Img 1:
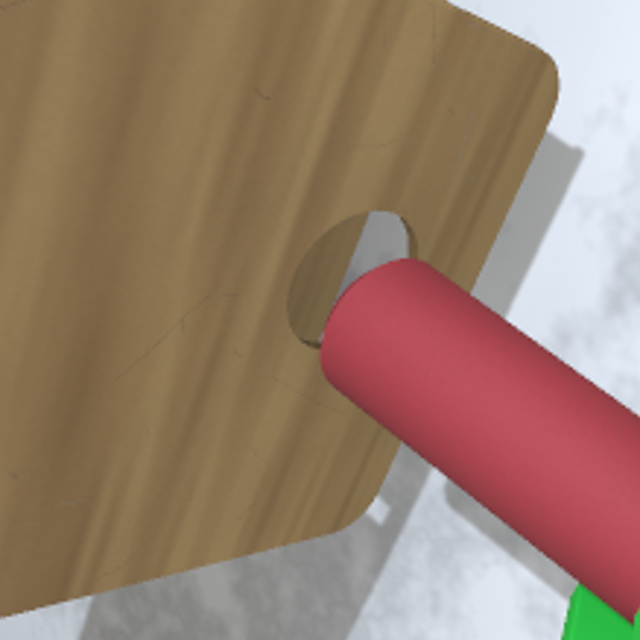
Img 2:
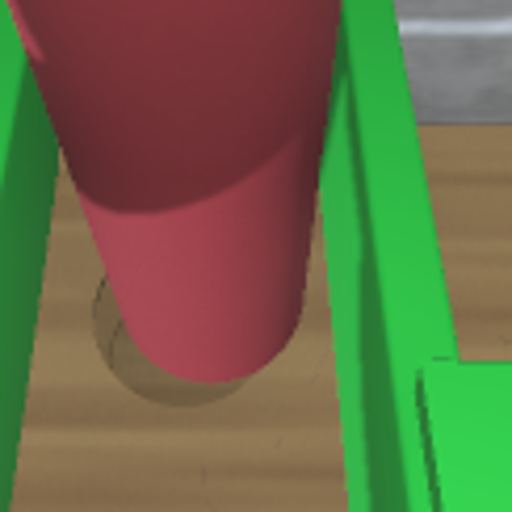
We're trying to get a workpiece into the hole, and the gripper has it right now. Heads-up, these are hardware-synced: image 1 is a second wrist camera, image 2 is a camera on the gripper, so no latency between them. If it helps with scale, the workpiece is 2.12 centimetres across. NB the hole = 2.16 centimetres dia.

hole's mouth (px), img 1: (356, 283)
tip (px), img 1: (374, 320)
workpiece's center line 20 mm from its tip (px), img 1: (480, 400)
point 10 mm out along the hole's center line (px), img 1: (406, 324)
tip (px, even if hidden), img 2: (211, 296)
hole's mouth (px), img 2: (183, 316)
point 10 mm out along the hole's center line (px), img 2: (181, 294)
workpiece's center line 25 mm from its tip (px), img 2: (204, 227)
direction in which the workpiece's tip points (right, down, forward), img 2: [0.07, 0.38, 0.92]
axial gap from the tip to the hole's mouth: 3.8 mm
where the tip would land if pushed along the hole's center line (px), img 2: (212, 304)
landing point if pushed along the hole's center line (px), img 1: (355, 304)

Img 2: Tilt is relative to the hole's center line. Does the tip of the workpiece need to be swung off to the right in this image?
No.

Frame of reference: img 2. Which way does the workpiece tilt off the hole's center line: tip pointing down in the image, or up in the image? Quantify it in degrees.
1° down

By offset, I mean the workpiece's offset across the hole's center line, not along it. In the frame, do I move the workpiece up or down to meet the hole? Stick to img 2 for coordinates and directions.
down

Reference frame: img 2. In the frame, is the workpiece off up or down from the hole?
up
